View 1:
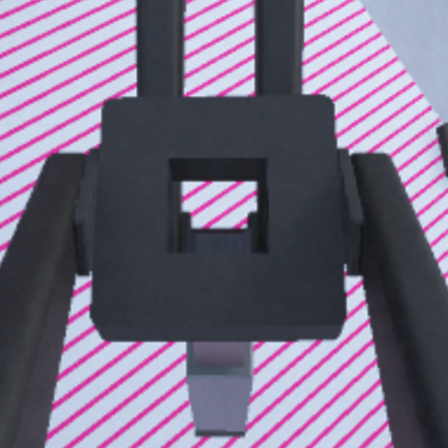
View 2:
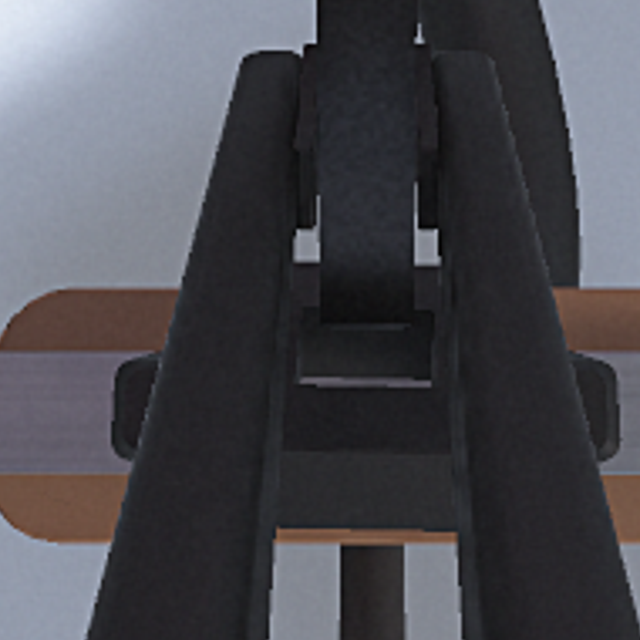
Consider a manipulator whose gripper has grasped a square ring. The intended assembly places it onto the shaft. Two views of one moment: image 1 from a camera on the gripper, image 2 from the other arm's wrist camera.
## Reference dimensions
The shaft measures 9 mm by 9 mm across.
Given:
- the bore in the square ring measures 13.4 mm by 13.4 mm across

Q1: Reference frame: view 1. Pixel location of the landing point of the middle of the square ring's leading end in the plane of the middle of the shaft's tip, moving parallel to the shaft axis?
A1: [219, 229]

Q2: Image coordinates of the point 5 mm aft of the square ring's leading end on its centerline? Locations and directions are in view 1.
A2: [218, 213]

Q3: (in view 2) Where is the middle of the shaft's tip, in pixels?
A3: [366, 309]

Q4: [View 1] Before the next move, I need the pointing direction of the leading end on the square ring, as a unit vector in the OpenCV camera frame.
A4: [0.04, 0.46, 0.89]

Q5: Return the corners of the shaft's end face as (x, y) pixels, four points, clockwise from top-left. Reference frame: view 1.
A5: [195, 232], [242, 233], [242, 278], [195, 278]

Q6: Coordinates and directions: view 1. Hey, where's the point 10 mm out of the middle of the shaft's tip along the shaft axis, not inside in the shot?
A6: [218, 232]

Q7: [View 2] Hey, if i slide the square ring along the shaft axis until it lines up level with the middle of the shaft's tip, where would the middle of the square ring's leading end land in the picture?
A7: [367, 331]

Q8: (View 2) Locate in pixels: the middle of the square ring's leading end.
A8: [367, 345]

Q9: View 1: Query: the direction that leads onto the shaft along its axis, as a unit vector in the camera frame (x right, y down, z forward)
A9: [0.02, 0.44, 0.90]

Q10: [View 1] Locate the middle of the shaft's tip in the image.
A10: [219, 255]

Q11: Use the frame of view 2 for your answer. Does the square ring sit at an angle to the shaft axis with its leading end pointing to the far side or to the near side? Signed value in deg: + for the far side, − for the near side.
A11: 1

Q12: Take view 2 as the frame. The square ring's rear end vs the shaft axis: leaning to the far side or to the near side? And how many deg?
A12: Near side, 1°

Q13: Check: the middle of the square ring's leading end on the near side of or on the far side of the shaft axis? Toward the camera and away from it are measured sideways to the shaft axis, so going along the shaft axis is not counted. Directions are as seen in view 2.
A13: Near side

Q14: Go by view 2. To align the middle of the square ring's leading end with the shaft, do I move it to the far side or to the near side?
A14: Far side

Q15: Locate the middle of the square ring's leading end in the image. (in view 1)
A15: [219, 226]

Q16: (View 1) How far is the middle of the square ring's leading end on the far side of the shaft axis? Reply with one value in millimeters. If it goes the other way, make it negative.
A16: 3.7

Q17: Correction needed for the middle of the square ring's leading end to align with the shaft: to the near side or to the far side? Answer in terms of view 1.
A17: Near side
